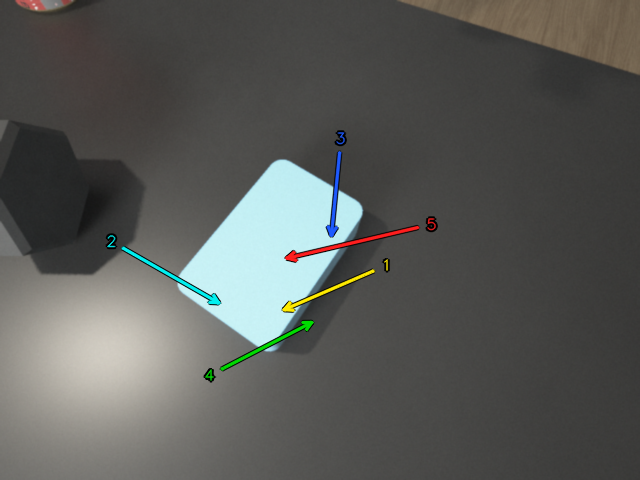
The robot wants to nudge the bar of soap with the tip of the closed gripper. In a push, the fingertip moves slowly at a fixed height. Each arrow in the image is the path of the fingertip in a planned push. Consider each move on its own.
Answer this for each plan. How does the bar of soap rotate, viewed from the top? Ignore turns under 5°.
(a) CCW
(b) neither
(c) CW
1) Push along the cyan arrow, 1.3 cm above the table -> a
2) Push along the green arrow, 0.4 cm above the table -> a
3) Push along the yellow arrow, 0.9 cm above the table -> c
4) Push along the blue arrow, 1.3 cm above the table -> c
